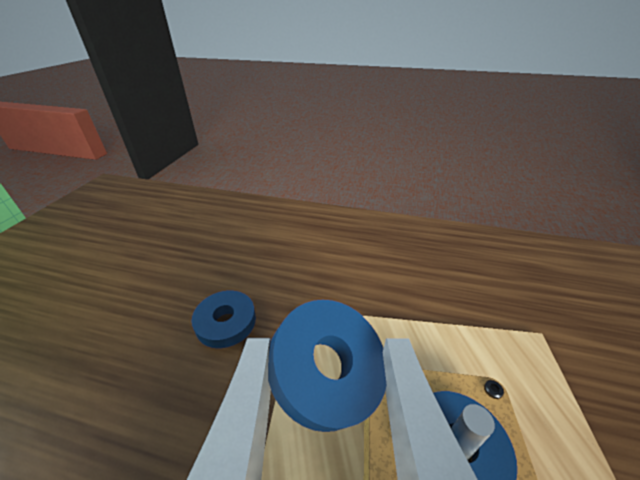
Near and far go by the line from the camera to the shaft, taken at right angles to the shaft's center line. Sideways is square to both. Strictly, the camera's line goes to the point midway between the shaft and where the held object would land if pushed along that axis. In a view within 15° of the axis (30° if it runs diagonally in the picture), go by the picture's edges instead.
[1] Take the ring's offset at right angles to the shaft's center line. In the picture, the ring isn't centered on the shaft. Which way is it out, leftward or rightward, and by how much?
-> Leftward, 44 mm
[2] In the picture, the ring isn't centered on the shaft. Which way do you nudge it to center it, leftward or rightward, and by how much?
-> Rightward, 44 mm
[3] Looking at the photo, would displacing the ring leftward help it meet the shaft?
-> No
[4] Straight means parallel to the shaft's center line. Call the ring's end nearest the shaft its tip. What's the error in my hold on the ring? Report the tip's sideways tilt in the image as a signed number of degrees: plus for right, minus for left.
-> -25°
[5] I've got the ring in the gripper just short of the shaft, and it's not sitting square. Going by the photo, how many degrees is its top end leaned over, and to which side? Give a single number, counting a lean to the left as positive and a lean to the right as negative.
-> -25°
